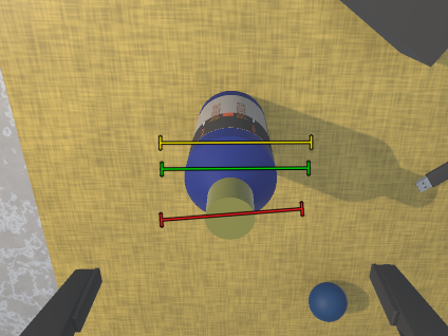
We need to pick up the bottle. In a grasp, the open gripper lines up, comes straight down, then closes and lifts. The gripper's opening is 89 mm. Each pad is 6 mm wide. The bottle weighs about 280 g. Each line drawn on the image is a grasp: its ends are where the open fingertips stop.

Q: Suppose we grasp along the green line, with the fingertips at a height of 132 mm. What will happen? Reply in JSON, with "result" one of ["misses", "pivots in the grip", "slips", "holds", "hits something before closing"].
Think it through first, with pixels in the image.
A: Open fingertips: [161, 169] and [308, 168]
Way in: clear.
The fingers overlap it by 3 mm from their tips.
They meet a corner or a slope.
That's too steep for friction to hold.
Answer: {"result": "slips"}
